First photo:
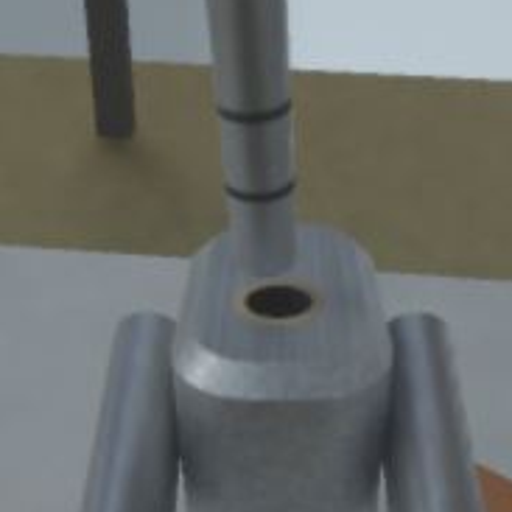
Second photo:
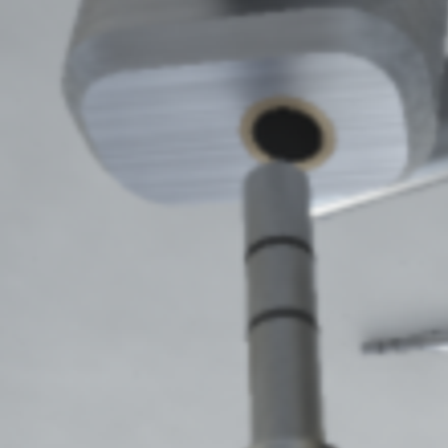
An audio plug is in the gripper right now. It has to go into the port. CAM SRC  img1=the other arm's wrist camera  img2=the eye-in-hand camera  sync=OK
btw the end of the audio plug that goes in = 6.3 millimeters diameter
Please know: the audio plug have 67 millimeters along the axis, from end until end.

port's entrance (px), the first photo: (278, 301)
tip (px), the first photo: (266, 264)
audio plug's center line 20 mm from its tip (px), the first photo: (251, 66)
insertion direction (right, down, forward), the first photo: [0.01, 0.84, 0.54]
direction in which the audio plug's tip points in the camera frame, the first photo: [0.06, 0.74, 0.67]
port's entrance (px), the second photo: (287, 135)
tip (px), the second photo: (275, 178)
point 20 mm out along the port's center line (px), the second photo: (257, 315)
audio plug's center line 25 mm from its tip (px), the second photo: (286, 414)
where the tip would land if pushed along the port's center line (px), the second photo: (281, 146)
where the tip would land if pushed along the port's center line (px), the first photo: (266, 297)

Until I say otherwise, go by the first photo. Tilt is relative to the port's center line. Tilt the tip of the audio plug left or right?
Left

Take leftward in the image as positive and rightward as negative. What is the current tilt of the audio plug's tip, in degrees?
-3°

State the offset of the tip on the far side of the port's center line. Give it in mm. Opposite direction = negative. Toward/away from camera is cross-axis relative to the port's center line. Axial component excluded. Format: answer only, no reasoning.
1.0

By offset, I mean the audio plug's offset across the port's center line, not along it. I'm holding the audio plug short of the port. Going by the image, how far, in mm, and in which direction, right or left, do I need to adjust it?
1.2 mm, right

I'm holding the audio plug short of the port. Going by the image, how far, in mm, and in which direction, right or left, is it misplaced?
1.2 mm, left

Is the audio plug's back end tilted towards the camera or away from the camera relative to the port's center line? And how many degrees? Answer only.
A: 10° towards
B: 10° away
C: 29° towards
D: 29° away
A

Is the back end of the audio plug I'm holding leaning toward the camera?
Yes.

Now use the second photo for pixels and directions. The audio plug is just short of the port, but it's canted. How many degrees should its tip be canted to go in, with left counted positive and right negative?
-10°

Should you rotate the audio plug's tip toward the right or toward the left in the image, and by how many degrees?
Toward the right, 10°
